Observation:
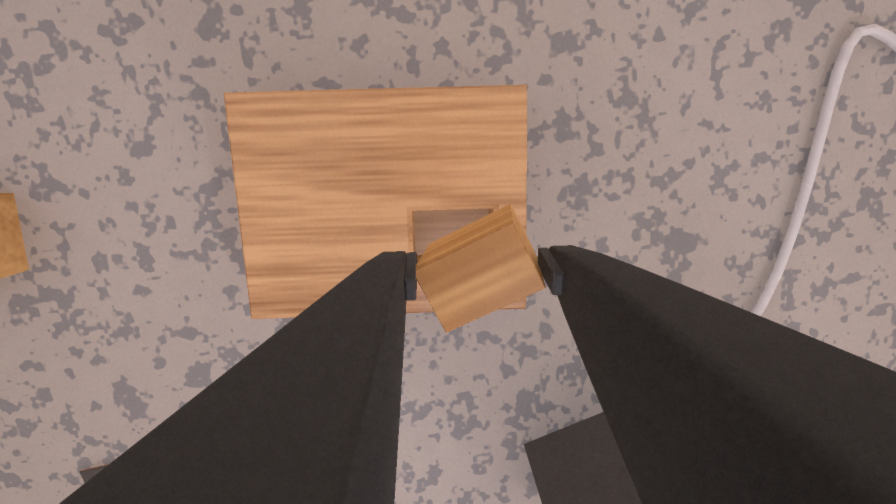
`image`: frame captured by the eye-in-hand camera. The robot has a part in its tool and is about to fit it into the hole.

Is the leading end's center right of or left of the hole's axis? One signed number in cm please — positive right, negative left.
0.60
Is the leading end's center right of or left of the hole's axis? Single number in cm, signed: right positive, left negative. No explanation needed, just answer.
0.60
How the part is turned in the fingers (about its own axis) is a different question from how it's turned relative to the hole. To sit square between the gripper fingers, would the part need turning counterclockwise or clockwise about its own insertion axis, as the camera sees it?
Clockwise
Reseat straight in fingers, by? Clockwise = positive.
+26°
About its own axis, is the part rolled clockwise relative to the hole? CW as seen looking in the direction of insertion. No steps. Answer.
No
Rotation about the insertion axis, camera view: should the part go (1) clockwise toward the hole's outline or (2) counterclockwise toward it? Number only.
1
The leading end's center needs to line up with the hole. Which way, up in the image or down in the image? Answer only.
Down
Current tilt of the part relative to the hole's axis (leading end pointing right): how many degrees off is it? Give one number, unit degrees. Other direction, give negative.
8
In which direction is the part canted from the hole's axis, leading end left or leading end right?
Right
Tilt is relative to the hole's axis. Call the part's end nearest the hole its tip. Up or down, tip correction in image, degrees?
Down 2°
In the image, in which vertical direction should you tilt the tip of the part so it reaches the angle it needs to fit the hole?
Down
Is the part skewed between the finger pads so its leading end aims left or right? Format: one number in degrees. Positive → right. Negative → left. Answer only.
8
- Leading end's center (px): (482, 249)
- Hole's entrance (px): (453, 237)
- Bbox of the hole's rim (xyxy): [411, 208, 494, 265]
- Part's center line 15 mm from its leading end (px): (480, 267)
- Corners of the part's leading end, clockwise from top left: (429, 243), (510, 203), (537, 256), (456, 293)
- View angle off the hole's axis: 11 degrees
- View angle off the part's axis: 14 degrees
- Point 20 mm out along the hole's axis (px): (457, 253)
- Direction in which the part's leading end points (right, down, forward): [0.11, -0.24, 0.96]
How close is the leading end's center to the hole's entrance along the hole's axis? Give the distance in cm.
Unclear from nearly end-on: about 0.80 to 2.30 cm. A look from the side would help.
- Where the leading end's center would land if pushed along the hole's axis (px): (475, 234)
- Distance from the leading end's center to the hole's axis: 0.61 cm
